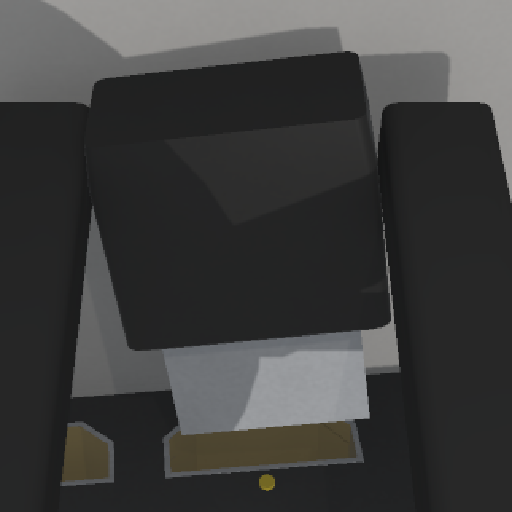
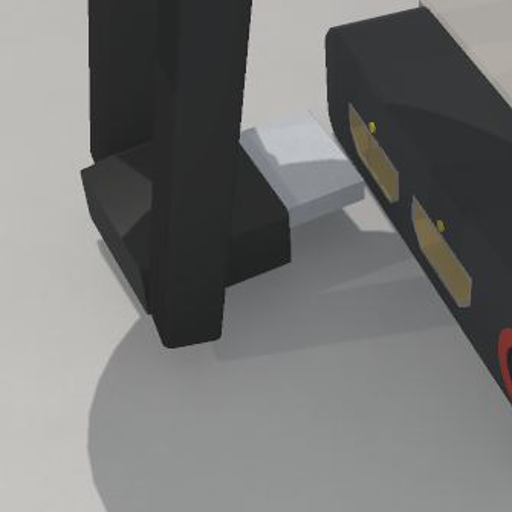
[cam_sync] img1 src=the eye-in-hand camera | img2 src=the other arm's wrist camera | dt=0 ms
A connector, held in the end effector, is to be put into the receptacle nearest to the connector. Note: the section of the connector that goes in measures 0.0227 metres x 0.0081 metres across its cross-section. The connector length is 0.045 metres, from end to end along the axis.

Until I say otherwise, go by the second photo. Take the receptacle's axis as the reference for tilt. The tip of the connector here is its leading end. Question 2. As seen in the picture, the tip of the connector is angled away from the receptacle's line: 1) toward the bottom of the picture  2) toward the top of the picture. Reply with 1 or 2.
2
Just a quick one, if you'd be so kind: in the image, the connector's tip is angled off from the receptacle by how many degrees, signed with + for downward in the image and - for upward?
-6°
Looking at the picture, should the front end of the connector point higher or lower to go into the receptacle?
lower
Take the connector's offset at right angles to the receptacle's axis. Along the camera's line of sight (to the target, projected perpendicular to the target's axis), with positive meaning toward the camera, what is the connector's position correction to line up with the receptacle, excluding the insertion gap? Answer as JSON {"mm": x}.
{"mm": 0.9}
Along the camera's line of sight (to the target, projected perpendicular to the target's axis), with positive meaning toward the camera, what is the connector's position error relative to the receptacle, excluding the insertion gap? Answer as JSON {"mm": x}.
{"mm": -0.9}
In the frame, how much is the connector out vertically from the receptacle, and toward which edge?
1.6 mm, toward the top edge
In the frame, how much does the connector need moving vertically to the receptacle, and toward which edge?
1.6 mm, toward the bottom edge
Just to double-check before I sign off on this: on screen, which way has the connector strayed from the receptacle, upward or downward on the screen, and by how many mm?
Upward, 1.6 mm
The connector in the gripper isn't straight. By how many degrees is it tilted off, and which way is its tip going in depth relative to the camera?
4°, tip away from the camera
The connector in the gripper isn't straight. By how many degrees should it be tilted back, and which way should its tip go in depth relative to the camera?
4°, tip toward the camera
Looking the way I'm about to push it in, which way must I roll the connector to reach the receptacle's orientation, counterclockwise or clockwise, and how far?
Counterclockwise, 5°.
